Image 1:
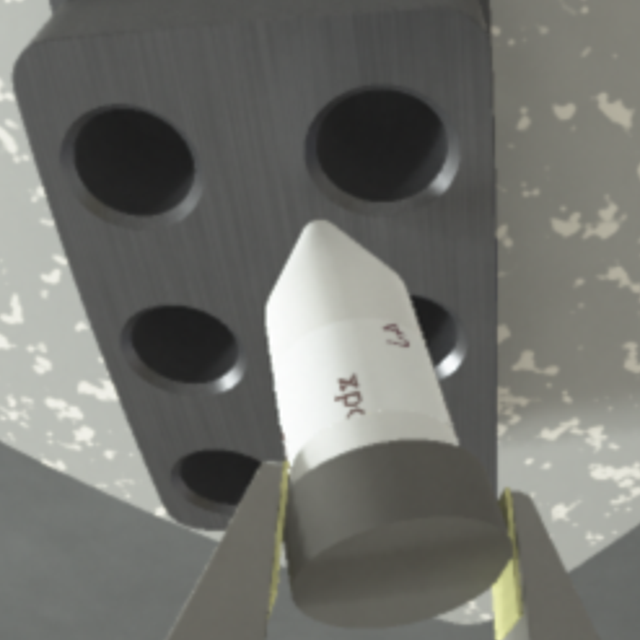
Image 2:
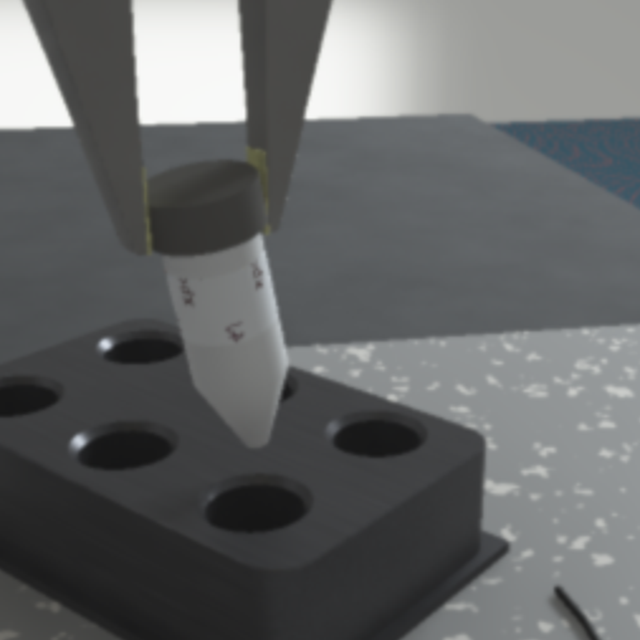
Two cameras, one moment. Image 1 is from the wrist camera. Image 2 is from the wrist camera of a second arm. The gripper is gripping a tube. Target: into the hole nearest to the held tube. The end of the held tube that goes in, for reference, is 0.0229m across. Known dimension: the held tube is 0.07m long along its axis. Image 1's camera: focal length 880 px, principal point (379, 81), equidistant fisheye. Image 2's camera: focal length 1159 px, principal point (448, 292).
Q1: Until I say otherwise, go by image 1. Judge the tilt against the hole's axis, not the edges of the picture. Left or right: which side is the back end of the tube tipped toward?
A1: Right

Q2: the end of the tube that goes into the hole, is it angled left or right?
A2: left

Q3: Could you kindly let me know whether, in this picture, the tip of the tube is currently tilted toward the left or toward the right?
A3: The tip is tilted toward the left.

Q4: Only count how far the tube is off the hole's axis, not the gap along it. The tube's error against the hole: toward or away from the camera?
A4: Away

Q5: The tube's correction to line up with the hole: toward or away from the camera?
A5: Toward

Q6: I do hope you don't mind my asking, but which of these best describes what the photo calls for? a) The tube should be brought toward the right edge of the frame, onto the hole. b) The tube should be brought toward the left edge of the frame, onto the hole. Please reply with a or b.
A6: a

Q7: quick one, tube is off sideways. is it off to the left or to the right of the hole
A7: to the left
